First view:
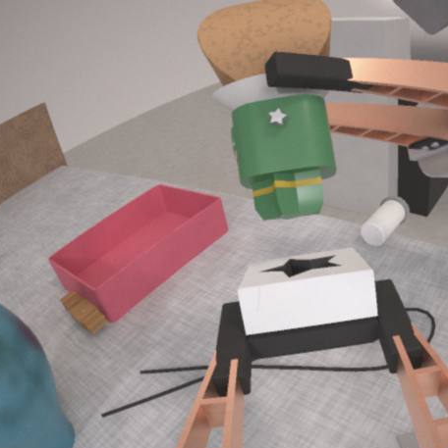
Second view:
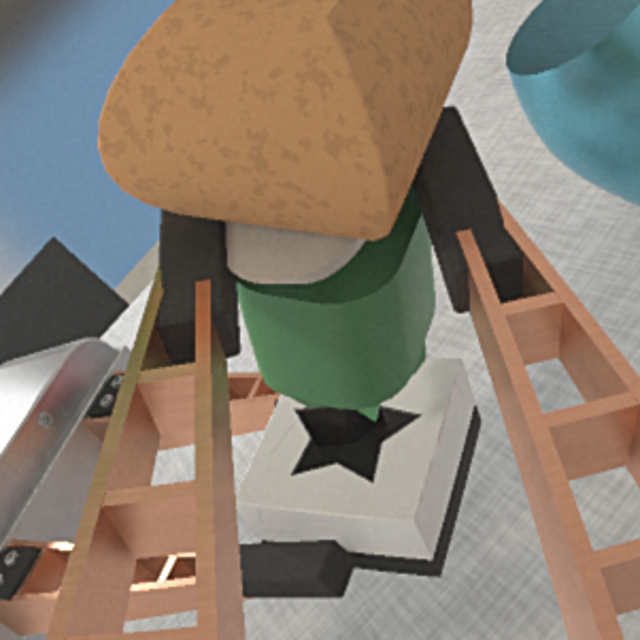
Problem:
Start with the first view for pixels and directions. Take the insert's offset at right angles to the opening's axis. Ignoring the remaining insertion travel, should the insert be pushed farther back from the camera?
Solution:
No.
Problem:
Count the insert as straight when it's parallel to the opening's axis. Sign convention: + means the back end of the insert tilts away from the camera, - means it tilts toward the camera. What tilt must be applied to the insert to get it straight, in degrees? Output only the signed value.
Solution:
-11
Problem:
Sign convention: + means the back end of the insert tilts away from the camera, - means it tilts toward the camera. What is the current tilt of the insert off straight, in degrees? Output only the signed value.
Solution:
+11
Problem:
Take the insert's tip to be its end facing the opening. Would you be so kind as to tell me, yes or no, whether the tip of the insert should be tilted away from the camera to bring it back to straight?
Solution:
Yes
